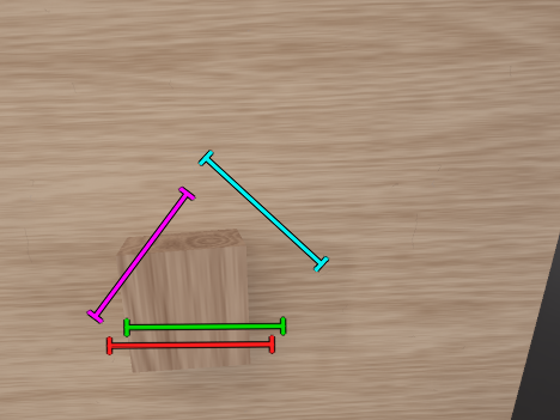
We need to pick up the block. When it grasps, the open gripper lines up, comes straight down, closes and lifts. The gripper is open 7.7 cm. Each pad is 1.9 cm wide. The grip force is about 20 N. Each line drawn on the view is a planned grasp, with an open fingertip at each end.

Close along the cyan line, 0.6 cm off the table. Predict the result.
The fingers miss it, and close on air.
